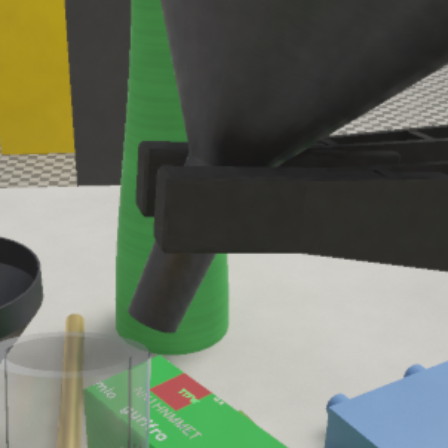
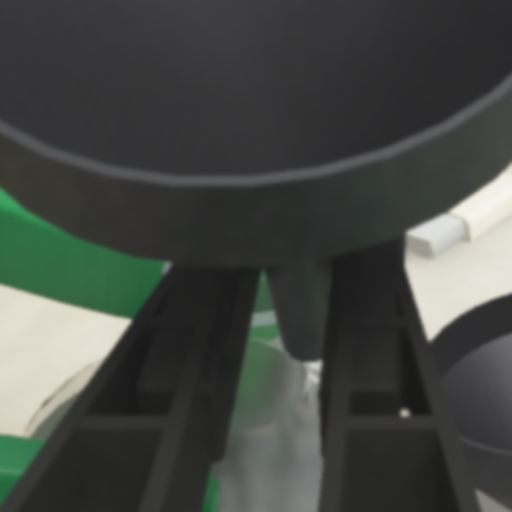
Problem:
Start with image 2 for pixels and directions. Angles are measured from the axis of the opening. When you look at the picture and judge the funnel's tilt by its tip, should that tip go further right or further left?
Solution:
The tip should go further left.
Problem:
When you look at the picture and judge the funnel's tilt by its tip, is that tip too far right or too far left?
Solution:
The tip is too far right.
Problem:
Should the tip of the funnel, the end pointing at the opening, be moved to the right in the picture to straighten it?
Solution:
No
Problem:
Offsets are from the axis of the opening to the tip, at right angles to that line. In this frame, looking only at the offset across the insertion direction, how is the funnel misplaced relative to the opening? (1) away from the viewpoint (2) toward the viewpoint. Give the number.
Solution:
2
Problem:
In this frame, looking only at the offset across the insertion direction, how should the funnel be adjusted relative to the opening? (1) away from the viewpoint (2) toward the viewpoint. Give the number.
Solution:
1
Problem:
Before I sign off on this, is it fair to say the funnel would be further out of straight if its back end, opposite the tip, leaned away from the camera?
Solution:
No
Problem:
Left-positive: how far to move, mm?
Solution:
9.9 mm
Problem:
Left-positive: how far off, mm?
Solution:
-9.9 mm
